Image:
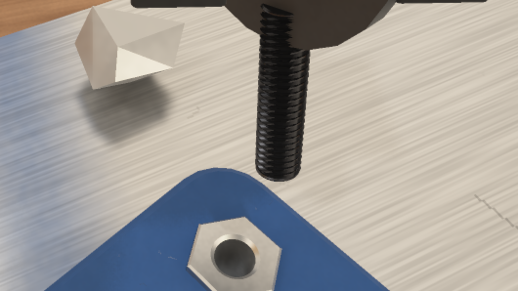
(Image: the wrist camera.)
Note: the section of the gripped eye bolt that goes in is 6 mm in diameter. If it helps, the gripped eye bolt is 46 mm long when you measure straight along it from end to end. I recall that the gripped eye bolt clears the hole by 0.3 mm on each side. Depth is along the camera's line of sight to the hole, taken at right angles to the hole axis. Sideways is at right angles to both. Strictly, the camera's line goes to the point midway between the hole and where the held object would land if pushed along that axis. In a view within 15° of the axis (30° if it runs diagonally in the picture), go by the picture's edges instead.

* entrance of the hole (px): [235, 256]
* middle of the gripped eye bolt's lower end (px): [277, 168]
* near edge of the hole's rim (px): [228, 273]
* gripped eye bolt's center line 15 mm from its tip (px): [283, 73]
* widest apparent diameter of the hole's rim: 43 px
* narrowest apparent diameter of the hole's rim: 37 px
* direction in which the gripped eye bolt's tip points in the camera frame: [0.11, 0.81, 0.57]

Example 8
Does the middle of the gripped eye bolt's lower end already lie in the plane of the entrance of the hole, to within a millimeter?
no
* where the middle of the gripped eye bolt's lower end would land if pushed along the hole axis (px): [248, 242]
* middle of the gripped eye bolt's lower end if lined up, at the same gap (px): [262, 183]

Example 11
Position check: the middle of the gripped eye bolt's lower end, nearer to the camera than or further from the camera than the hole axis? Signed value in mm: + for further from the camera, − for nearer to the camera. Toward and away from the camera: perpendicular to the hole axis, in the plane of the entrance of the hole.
+3

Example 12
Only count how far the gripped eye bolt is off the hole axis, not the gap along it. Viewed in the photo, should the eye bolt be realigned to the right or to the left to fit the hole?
Left

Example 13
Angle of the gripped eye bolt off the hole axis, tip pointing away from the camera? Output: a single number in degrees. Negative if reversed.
-14

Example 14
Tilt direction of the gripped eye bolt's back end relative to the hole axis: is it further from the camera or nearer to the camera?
further

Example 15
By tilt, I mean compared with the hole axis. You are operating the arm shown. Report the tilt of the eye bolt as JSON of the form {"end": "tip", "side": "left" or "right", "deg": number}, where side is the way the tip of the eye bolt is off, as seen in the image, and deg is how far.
{"end": "tip", "side": "right", "deg": 13}

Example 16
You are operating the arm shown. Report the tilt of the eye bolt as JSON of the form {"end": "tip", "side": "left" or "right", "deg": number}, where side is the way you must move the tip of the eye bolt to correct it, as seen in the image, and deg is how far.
{"end": "tip", "side": "left", "deg": 13}
